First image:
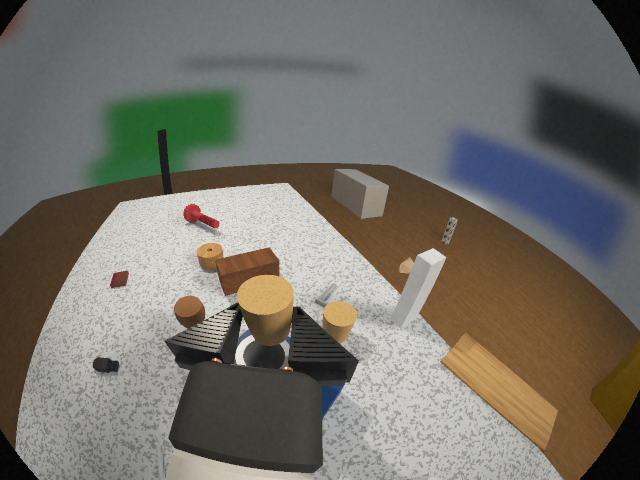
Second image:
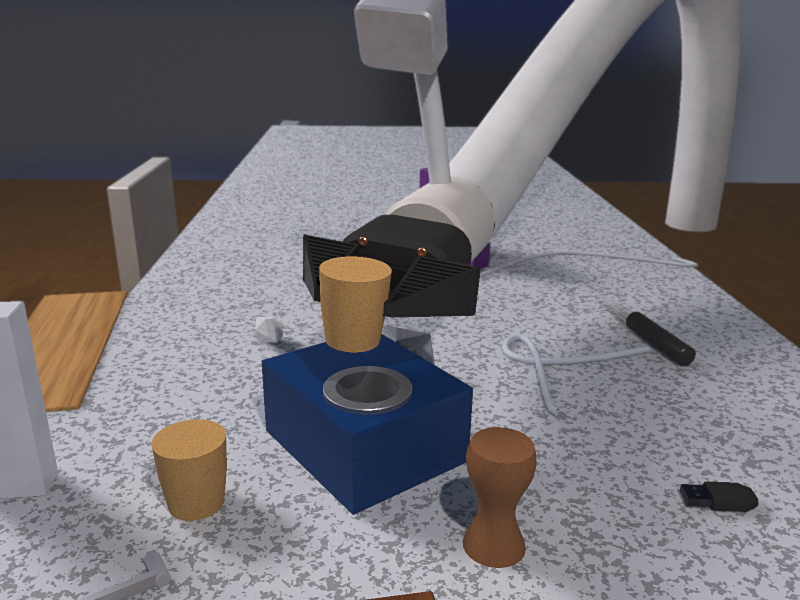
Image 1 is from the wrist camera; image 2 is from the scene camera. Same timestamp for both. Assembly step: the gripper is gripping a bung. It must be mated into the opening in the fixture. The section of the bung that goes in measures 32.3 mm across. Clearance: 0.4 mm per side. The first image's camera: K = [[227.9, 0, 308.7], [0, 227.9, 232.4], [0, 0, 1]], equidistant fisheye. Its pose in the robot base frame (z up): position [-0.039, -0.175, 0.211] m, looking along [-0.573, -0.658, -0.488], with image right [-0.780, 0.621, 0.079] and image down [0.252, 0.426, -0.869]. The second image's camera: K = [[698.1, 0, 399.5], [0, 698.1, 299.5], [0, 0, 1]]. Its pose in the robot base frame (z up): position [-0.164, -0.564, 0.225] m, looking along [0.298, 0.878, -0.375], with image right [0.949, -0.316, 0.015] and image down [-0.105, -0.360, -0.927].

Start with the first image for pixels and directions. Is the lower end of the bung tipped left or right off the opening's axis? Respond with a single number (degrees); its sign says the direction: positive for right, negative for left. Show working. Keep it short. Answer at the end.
Lower end at (270, 330)
30 mm back along its center line: (266, 301)
If it were straight, that would be at (268, 301)
The difference has a component of 2.5 px left
At about 1.62 px/mm, that's 2.5 / 1.62 = 1.5 mm
Its top leans asin(1.5 / 30) = 3° that way, so its lower end points right
Answer: 3

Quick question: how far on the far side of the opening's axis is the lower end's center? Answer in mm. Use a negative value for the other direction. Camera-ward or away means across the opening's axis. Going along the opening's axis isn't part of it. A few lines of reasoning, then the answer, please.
The first image: lower end at (270, 330), opening at (264, 355)
The second image: lower end at (352, 339), opening at (367, 386)
Let g be the gap along the axis, d the offset away from the first image's camera, and s the offset to the right in the first image
s ≈ 6.7 mm
In the first image it looks 17.5 mm out along the axis: 0.5 g + 0.87 d - 0.03 s = 17.5
In the second image it looks 23.0 mm out along the axis: 0.87 g - 0.48 d + 0.09 s = 23.0
Solving: g = 28.1 mm, d = 4.2 mm
Answer: 4.2
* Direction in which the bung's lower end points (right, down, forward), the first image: [-0.03, 0.87, 0.49]
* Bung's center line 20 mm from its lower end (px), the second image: (354, 302)
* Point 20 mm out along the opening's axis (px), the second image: (367, 351)
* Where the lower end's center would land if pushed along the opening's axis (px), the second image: (353, 389)
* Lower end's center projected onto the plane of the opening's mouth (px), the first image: (272, 350)
